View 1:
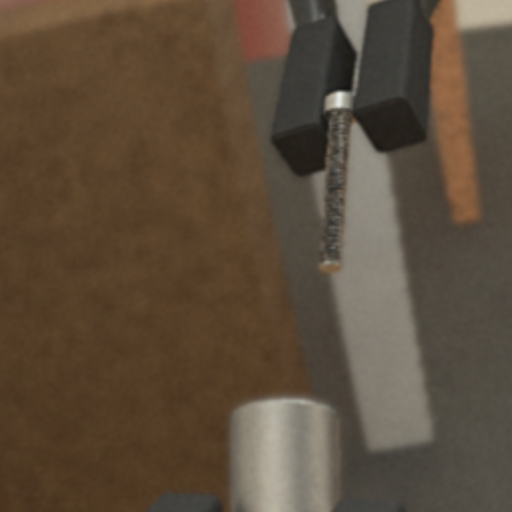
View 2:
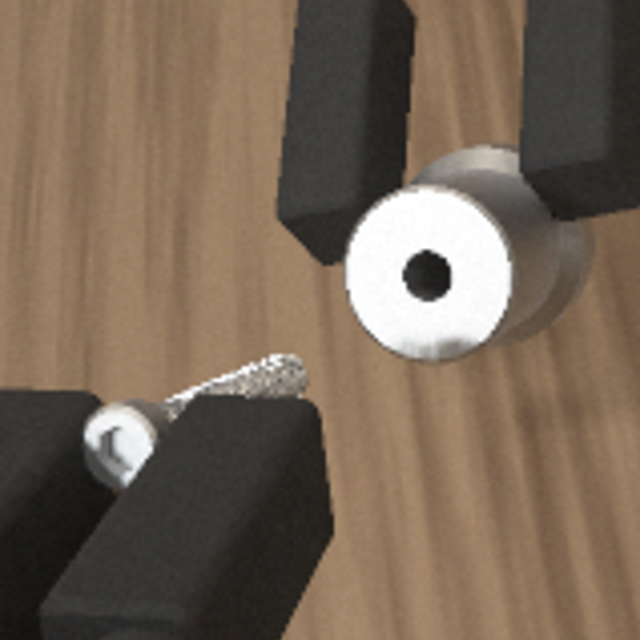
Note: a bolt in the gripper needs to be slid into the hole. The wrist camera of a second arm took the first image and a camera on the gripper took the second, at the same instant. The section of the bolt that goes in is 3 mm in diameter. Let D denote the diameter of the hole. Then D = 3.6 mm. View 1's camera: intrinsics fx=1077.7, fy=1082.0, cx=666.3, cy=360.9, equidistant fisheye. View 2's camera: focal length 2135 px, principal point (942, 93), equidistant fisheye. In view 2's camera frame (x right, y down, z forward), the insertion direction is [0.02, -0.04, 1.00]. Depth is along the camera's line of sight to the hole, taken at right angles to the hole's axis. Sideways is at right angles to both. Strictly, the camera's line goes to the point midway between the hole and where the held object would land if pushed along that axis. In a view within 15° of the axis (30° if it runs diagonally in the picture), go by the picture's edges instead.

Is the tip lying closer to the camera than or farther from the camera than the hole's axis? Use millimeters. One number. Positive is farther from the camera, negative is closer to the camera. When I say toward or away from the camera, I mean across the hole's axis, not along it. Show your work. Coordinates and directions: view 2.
View 2: tip at (287, 376), hole at (427, 276)
View 1: tip at (330, 268), hole at (284, 415)
Let g be the gap along the axis, d the offset away from view 2's camera, and s the offset downward in view 2
s ≈ 1.6 mm
In view 2 it looks 10.6 mm out along the axis: 0.29 g + 0.96 d - 0.02 s = 10.6
In view 1 it looks 17.4 mm out along the axis: 0.96 g + 0.02 d - 0.3 s = 17.4
Solving: g = 18.5 mm, d = 5.5 mm
Answer: 5.5
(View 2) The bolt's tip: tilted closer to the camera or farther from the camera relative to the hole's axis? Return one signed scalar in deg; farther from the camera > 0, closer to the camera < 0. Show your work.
If it were straight, the bolt would be seen about 21° from end-on
It's seen about 24° from end-on
Its tail end leans 24 - 21 = 3° farther from the camera, so its tip points closer to the camera
Answer: -3
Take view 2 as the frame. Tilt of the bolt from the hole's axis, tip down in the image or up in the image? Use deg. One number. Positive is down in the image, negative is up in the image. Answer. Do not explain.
2
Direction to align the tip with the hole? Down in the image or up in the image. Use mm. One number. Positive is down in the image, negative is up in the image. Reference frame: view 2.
-1.6
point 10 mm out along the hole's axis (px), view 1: (283, 331)
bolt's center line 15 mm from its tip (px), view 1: (337, 158)
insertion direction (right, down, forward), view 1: [0.12, 0.94, -0.32]
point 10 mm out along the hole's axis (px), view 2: (388, 295)
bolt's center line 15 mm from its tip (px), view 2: (186, 420)
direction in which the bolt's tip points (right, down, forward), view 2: [0.08, -0.04, 1.00]
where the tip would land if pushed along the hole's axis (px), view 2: (371, 331)
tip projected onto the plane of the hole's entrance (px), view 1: (332, 418)
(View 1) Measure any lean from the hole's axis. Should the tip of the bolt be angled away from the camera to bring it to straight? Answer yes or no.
no
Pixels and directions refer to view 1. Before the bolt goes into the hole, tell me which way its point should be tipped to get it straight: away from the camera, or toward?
Toward
